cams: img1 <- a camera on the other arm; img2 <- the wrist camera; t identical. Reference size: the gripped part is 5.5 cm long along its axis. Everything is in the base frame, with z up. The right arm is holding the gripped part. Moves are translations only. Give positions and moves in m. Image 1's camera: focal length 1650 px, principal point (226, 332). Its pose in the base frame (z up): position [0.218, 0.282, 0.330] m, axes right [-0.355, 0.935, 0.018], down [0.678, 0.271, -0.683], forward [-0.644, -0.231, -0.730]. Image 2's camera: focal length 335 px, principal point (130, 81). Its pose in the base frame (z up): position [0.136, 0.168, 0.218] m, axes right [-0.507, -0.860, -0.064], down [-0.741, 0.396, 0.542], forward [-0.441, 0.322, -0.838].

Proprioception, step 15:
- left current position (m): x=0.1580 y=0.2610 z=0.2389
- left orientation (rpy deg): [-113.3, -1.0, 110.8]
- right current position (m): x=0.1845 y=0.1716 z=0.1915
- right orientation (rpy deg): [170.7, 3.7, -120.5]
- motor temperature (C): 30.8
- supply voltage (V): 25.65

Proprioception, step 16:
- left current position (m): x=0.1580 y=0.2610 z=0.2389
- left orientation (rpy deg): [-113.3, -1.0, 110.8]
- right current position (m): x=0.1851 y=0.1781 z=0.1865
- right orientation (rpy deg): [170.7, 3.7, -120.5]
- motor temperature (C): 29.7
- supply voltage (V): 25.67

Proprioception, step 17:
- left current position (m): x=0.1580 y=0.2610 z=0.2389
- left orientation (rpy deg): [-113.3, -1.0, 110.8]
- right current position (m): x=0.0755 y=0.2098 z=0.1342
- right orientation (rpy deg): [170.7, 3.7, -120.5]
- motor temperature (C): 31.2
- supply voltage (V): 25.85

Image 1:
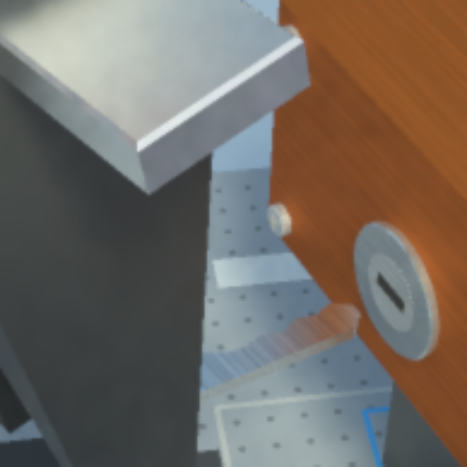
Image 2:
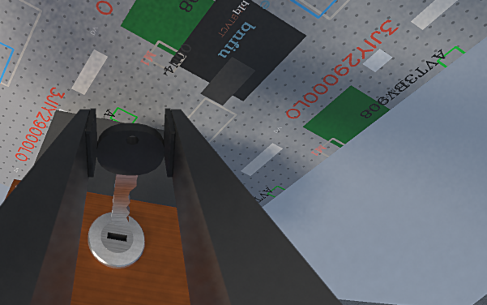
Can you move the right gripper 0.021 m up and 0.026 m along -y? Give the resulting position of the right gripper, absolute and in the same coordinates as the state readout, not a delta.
x=0.0755 y=0.1838 z=0.1552
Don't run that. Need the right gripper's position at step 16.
x=0.1851 y=0.1781 z=0.1865
